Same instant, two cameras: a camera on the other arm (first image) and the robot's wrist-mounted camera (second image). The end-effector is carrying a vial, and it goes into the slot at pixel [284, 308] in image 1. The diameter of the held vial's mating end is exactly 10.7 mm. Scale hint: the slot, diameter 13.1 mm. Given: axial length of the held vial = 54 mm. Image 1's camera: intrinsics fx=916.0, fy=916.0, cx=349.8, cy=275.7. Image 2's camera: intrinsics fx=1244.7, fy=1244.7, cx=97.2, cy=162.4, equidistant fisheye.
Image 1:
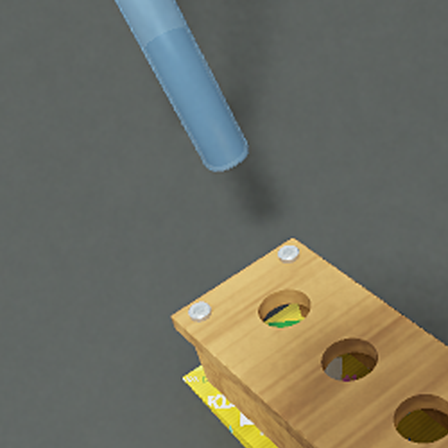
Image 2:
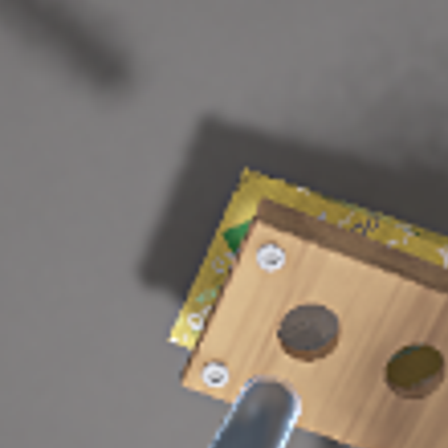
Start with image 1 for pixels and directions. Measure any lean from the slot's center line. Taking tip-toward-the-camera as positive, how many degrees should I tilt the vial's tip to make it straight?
-11.0 degrees
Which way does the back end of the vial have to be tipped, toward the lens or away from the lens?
Toward the lens
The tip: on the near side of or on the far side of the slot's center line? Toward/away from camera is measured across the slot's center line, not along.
far side
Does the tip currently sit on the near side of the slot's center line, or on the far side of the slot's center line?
far side
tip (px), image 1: [228, 159]
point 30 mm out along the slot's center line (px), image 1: [260, 213]
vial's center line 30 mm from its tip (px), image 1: [165, 38]
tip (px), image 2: [271, 399]
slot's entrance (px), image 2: [309, 333]
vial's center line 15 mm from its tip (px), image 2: [250, 441]
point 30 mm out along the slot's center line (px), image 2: [323, 404]
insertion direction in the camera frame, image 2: [0.07, -0.31, 0.95]
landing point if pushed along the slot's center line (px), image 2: [260, 307]
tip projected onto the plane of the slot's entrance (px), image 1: [261, 283]
